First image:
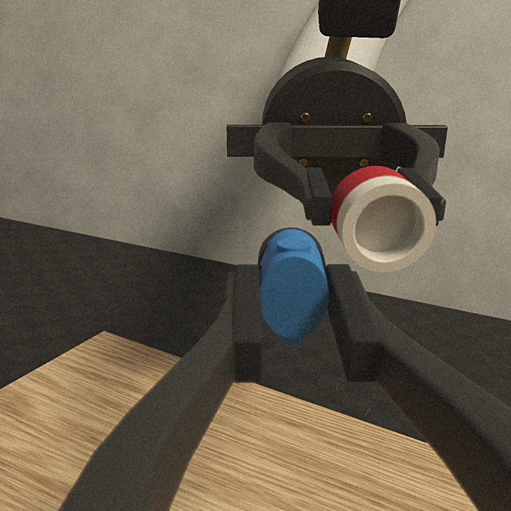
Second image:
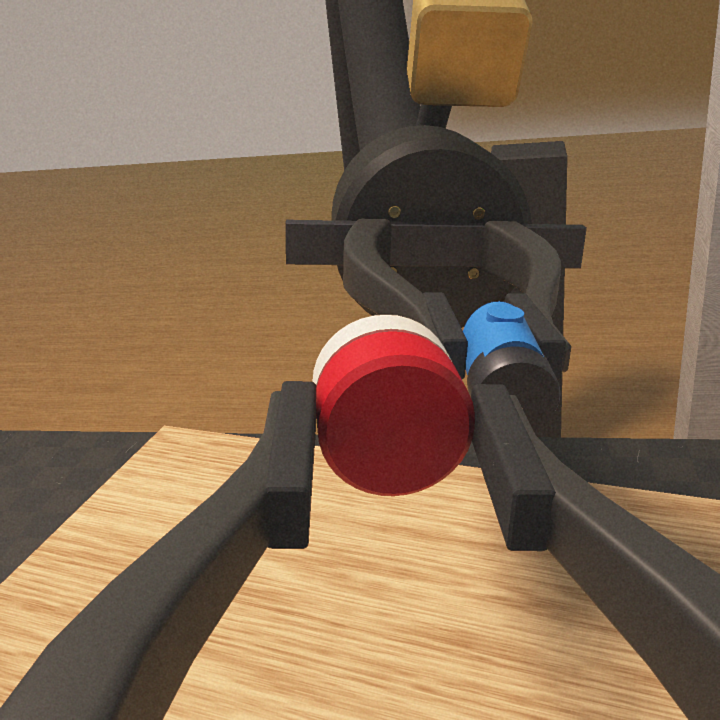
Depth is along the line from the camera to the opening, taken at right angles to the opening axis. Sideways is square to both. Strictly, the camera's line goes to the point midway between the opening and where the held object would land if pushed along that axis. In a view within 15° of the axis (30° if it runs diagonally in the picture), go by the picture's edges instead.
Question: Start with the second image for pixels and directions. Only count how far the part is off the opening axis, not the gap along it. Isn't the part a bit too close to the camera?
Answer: No
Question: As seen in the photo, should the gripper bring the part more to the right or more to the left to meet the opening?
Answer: It should bring it more to the left.
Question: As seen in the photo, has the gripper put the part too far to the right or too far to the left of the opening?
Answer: It has put it too far to the right.
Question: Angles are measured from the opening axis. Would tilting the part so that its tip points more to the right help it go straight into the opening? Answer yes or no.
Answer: yes
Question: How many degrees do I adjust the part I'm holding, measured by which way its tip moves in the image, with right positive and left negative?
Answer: 6°
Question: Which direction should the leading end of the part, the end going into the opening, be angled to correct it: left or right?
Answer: right
